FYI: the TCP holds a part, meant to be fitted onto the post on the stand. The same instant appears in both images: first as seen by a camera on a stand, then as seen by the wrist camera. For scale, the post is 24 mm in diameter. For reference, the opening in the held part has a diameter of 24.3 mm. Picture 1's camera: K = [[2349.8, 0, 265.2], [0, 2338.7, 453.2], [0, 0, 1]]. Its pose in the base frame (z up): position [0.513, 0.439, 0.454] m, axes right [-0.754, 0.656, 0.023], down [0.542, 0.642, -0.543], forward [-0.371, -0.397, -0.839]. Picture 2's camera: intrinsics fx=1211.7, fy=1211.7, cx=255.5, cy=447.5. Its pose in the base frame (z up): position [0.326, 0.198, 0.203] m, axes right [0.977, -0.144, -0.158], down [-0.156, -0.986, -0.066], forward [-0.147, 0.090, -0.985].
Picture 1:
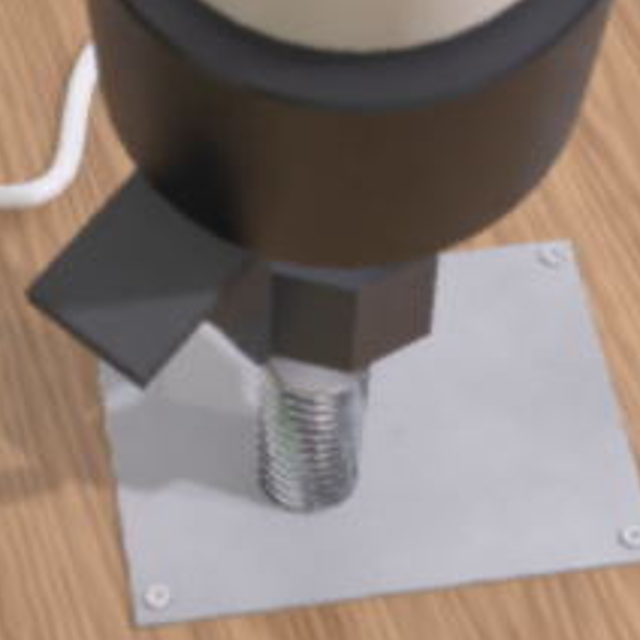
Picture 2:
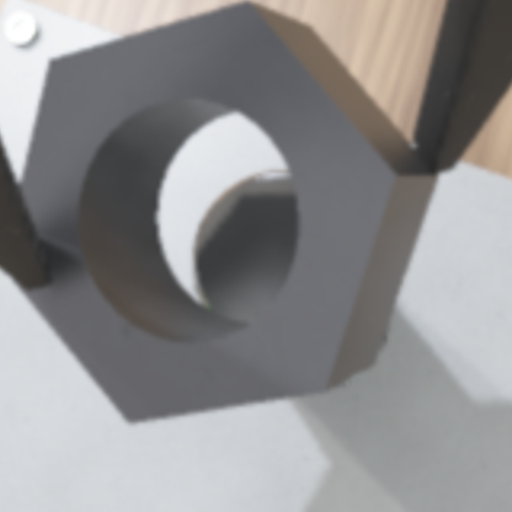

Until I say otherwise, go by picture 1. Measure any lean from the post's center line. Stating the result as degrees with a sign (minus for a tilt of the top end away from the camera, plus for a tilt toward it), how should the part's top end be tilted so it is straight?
+18.8°

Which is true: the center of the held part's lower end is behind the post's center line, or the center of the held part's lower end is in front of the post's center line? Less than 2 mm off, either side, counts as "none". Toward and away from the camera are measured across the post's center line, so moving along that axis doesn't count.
none
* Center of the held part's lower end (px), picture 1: (326, 312)
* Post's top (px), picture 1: (316, 348)
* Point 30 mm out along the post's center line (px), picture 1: (322, 261)
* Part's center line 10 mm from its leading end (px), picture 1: (329, 271)
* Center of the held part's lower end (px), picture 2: (254, 218)
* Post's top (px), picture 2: (278, 256)
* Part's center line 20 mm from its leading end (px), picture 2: (186, 223)
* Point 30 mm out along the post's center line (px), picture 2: (237, 191)
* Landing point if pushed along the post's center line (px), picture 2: (271, 246)
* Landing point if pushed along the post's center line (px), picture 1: (323, 351)

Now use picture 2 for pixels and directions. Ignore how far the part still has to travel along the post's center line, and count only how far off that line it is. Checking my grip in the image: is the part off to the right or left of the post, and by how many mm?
Left, 1 mm

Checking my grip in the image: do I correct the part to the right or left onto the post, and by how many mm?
Right, 1 mm
